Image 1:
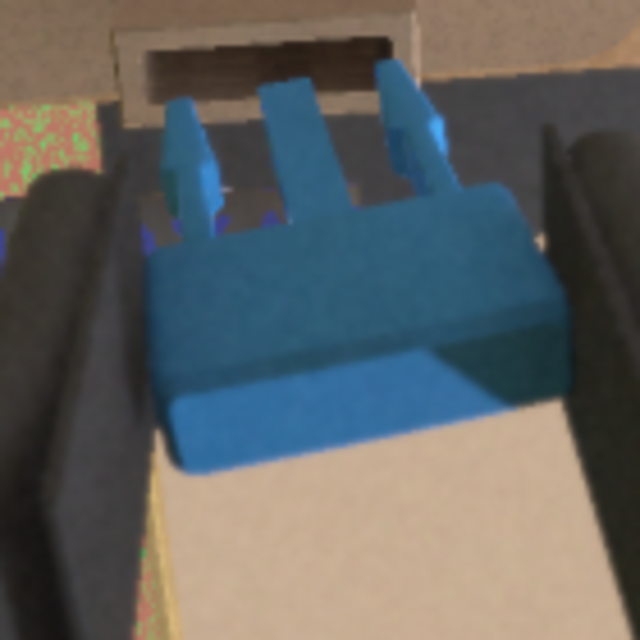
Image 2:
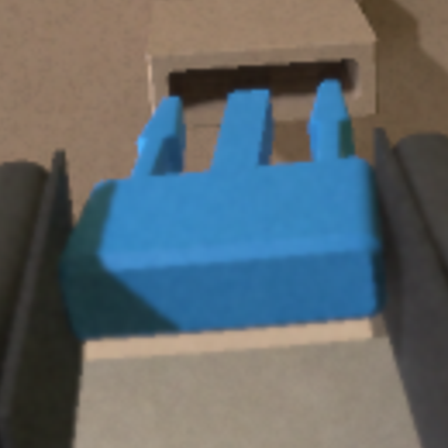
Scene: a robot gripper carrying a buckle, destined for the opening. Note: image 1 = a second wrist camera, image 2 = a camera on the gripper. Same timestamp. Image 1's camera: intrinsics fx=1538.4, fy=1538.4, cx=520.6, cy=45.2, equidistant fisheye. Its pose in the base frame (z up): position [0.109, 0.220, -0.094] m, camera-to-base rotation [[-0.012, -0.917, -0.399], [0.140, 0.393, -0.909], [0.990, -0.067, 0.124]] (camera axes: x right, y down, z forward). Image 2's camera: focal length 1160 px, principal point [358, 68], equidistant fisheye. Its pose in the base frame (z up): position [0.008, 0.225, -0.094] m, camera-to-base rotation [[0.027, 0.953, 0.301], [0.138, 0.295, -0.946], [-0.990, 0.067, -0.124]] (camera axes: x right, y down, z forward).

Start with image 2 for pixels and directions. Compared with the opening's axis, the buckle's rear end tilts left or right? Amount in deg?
6.7 deg left
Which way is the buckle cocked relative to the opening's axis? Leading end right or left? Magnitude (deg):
6.7 deg right
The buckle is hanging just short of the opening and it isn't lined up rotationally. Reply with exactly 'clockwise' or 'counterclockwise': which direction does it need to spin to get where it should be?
clockwise
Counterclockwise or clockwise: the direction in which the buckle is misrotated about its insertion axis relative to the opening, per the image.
counterclockwise
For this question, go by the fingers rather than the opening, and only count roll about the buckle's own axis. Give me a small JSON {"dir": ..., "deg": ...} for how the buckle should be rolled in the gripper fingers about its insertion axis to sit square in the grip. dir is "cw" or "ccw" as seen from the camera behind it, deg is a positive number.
{"dir": "cw", "deg": 4.1}
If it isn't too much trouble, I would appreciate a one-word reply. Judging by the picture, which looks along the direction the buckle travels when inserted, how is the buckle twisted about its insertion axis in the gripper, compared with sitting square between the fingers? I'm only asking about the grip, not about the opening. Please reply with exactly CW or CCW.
CCW
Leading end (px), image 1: [287, 105]
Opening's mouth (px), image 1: [266, 70]
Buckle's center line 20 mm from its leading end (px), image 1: [319, 216]
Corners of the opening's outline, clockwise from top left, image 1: [136, 52], [392, 34], [395, 89], [143, 106]
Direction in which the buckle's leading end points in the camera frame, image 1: [-0.25, -0.38, 0.89]
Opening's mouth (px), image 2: [264, 85]
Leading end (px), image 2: [252, 109]
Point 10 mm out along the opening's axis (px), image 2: [270, 113]
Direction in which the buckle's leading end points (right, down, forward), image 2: [-0.02, -0.31, 0.95]
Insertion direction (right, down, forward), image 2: [-0.14, -0.29, 0.95]
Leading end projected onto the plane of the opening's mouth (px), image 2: [249, 88]
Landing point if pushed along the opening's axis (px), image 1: [287, 68]
